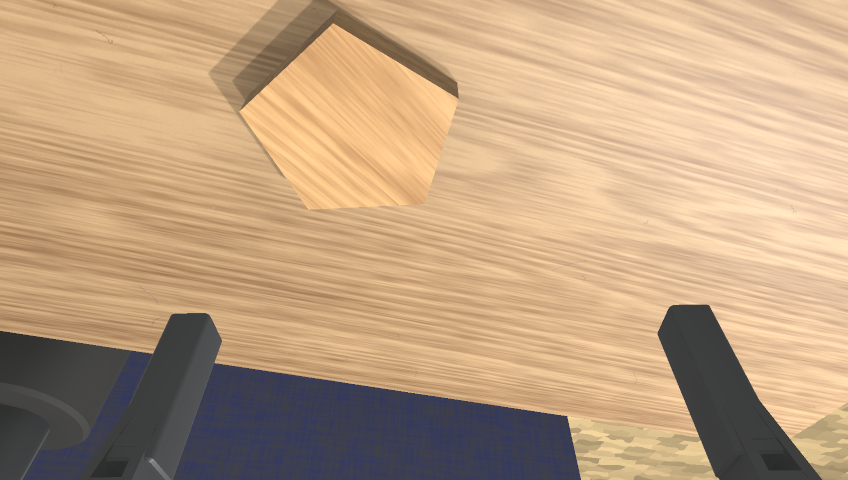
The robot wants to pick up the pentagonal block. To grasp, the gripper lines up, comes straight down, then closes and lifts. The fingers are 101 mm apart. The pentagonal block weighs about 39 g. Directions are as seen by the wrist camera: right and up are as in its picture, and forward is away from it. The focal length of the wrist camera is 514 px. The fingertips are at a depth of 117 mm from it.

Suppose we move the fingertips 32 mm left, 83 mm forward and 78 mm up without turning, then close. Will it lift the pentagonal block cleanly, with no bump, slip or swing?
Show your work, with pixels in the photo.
Open fingertips: (219, 91) and (478, 84)
Their height above the table: 6 mm
Way in: clear.
The fingers overlap it by 8 mm from their tips.
Width at the pads: 83 mm
Once gripped, the pads press on it about 20° from head-on.
Weight: about 39 g
Center of mass: (355, 127), 17 mm horizontally from the middle of where it's gripped
The pads can hold that.
Answer: Yes

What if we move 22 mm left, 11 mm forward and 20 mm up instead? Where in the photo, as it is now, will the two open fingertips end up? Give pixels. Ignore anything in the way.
(149, 239) and (553, 231)

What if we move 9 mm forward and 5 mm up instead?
(232, 302) and (644, 295)

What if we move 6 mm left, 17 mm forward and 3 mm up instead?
(219, 305) and (609, 298)

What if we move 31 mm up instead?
(217, 191) and (661, 181)
